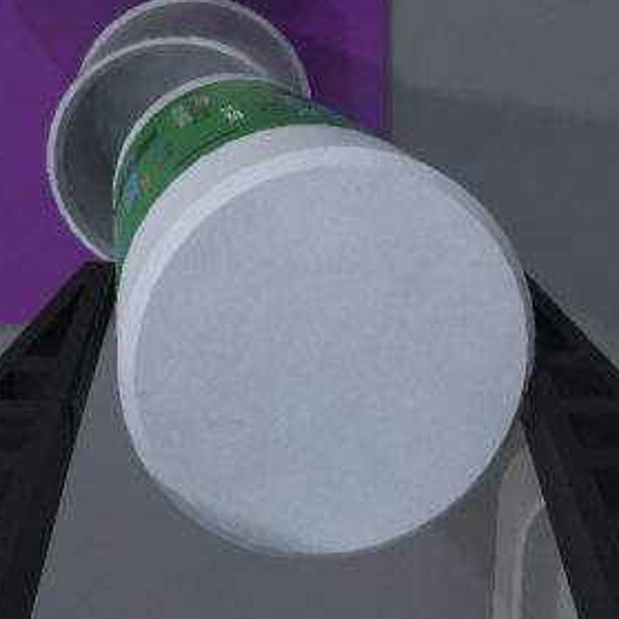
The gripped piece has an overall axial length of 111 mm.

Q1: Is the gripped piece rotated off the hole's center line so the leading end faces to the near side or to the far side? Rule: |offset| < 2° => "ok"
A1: Far side
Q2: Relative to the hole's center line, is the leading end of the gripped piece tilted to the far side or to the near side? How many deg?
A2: 11° to the far side
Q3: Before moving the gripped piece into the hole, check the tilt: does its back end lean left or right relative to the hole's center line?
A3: Right
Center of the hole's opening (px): (178, 165)
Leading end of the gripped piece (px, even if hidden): (231, 189)
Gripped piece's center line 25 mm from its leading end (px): (246, 212)
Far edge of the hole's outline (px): (160, 270)
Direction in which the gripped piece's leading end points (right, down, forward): [-0.16, -0.11, 0.98]
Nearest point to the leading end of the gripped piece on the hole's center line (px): (175, 177)
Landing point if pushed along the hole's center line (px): (233, 176)
